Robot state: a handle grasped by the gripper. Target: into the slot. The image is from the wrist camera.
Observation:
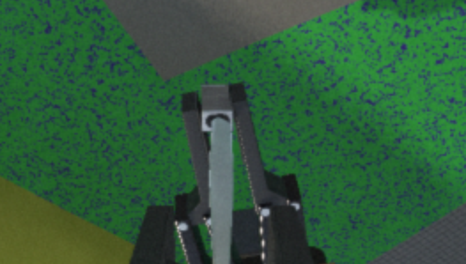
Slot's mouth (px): (217, 121)
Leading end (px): (221, 122)
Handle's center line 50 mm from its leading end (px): (221, 167)
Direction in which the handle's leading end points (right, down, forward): [0.02, -0.40, 0.91]
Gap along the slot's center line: 4.8 mm
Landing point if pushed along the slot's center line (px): (221, 118)

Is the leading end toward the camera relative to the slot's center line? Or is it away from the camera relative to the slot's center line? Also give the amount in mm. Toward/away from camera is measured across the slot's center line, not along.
Toward, 1.1 mm

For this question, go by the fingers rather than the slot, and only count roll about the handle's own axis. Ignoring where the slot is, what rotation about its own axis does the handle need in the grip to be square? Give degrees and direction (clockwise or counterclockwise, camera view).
25° counterclockwise

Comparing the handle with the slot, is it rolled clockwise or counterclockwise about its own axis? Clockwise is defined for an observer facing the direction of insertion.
Clockwise

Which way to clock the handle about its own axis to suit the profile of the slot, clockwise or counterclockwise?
Counterclockwise

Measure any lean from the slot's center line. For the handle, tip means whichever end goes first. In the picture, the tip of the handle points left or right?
right

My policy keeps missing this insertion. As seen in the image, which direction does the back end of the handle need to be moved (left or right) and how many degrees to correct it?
Right, 2 degrees

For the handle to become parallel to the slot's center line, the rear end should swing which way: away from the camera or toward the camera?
Away

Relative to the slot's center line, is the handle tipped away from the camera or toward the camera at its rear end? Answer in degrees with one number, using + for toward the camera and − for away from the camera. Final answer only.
2
